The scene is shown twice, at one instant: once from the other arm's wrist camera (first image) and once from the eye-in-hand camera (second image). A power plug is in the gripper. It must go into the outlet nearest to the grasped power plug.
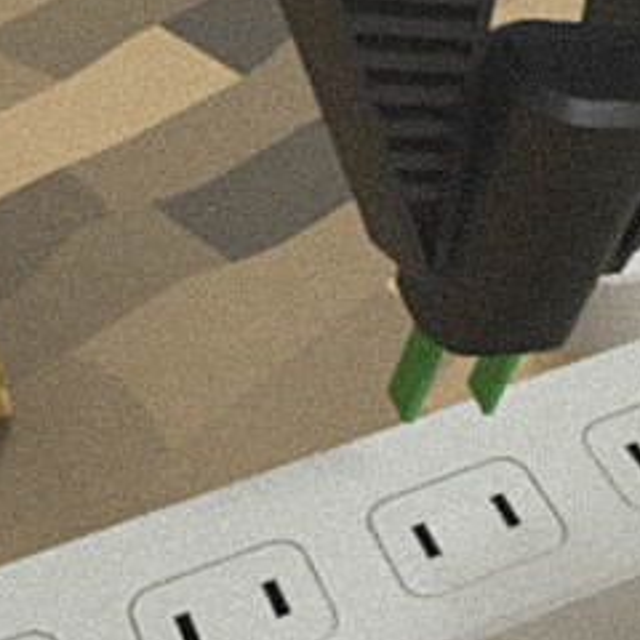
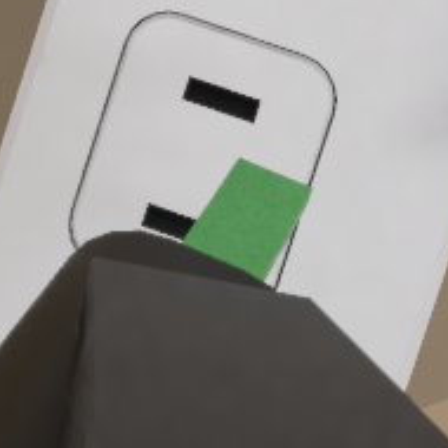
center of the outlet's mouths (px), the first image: (466, 525)
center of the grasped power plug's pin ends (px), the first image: (439, 404)
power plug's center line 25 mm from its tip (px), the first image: (497, 274)
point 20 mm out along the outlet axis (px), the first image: (458, 430)
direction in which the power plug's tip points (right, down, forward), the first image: [-0.37, 0.66, 0.65]
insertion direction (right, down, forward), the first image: [-0.01, 0.69, 0.72]
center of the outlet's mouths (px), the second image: (200, 163)
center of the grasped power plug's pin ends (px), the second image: (255, 242)
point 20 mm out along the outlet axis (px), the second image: (174, 216)
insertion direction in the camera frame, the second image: [0.13, -0.02, 0.99]
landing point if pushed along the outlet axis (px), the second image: (269, 188)
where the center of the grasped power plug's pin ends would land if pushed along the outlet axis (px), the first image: (447, 494)
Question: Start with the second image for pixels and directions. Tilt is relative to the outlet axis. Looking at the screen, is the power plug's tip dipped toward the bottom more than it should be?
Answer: No
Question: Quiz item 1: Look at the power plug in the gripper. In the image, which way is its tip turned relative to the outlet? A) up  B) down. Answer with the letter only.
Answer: A
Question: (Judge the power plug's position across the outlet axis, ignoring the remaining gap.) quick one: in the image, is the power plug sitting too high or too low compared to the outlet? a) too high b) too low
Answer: b
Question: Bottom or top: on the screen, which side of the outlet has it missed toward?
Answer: bottom
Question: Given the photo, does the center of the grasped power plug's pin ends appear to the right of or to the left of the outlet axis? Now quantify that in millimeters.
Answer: 6.5 mm right
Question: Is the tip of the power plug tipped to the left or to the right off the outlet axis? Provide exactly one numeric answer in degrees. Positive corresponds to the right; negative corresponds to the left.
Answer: 13.7
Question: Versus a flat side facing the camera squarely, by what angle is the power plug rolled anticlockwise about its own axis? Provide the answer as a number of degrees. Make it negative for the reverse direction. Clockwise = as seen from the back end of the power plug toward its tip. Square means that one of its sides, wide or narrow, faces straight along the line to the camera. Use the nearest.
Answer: 11.3
